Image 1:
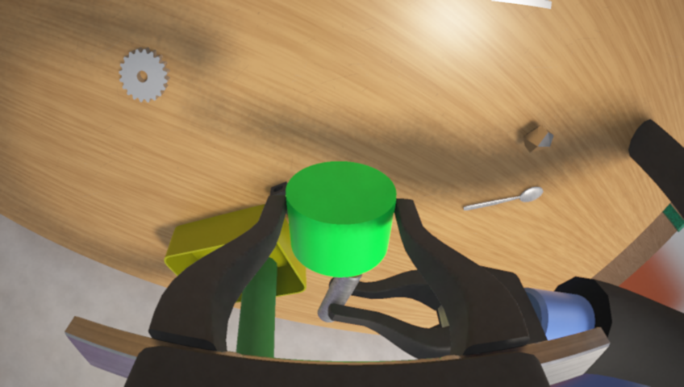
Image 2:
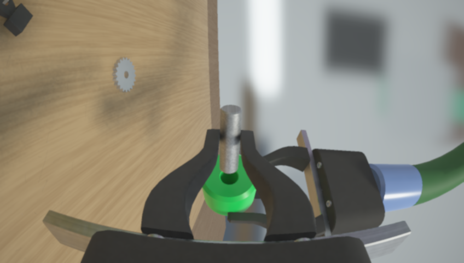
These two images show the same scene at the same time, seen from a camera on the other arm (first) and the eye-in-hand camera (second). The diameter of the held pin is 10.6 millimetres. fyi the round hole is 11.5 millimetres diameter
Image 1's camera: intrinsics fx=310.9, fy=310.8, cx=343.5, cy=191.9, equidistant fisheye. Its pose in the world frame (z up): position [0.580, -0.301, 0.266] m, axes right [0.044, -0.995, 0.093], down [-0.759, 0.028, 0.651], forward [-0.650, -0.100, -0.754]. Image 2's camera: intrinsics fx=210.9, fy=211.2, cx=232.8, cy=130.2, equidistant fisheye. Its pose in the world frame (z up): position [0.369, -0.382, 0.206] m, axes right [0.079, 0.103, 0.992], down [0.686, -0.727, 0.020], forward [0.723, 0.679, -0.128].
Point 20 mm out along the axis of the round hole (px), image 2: (229, 158)
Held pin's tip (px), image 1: (351, 269)
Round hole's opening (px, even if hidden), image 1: (343, 244)
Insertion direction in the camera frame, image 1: [0.03, -0.82, -0.57]
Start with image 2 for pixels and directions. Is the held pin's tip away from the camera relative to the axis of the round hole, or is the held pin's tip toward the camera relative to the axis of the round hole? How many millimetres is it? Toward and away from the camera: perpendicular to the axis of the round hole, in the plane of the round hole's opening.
4 mm toward
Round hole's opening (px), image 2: (229, 176)
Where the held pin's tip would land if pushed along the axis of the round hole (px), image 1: (353, 243)
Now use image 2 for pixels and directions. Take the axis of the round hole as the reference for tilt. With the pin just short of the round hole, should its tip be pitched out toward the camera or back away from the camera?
Back away from the camera
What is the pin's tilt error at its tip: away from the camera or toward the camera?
The tip is off by 17° toward the camera.
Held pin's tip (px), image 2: (228, 168)
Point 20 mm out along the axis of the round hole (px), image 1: (342, 276)
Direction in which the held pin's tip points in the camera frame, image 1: [0.33, -0.79, -0.52]
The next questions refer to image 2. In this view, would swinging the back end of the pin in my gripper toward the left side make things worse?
No
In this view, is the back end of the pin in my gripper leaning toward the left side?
No
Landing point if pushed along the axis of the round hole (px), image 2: (228, 181)
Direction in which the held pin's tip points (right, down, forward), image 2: [-0.05, 0.87, 0.50]
